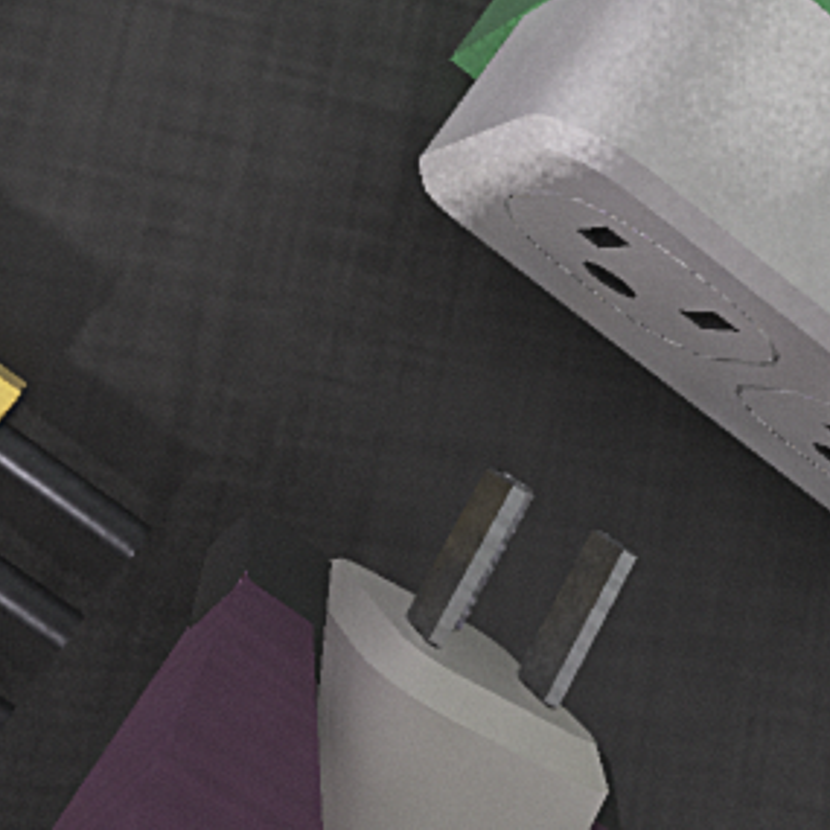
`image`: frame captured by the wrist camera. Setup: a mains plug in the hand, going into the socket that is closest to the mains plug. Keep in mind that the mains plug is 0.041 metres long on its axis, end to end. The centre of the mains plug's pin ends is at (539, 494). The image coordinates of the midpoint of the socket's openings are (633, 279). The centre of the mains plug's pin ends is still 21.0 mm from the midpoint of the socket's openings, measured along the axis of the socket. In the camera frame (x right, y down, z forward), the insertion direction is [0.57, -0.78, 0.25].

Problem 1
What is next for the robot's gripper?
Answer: Swing the mains plug's back end 4.5 degrees left and 4.7 degrees closer to the camera, pivoting on its leading end. Roll it 7.5 degrees counterclockwise, as seen from its back end. Shift the mains plug 4 mm left and 6 mm closer to the camera. Then push it straight in.
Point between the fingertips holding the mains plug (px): (416, 659)
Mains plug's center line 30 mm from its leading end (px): (377, 791)
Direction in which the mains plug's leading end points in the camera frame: [0.50, -0.85, 0.18]
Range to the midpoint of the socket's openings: 12.5 cm
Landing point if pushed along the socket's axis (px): (657, 312)
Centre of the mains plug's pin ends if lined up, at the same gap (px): (509, 467)
